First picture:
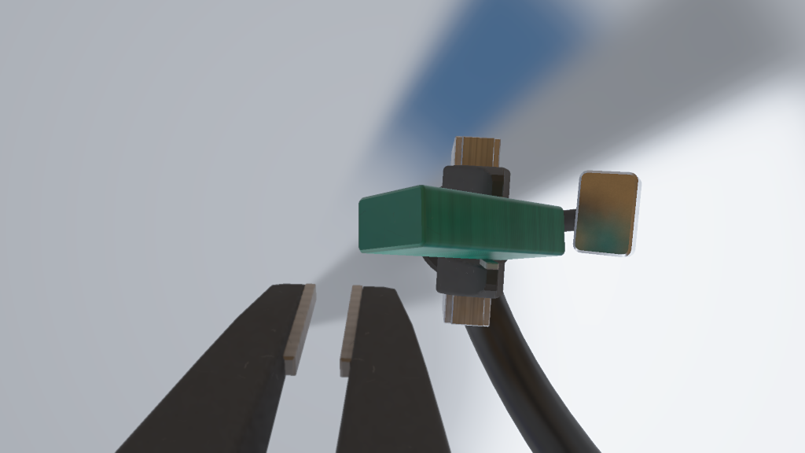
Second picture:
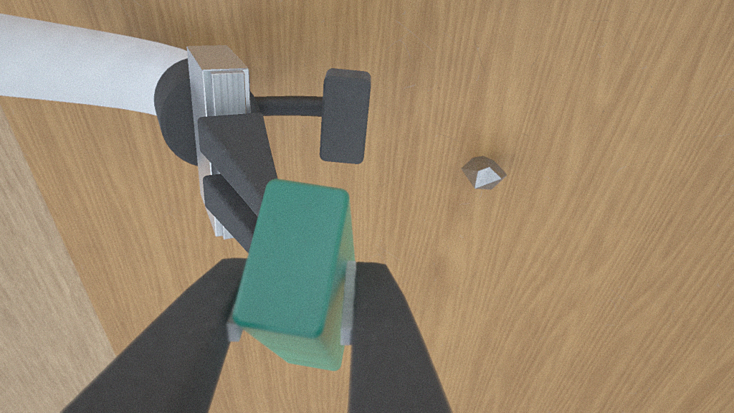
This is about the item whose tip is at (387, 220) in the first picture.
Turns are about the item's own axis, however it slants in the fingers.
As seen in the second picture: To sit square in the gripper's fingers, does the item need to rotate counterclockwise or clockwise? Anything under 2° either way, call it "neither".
counterclockwise
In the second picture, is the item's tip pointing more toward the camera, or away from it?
away
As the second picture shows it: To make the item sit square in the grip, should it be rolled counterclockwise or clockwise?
counterclockwise
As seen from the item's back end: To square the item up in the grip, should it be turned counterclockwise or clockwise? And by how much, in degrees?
counterclockwise, 8°
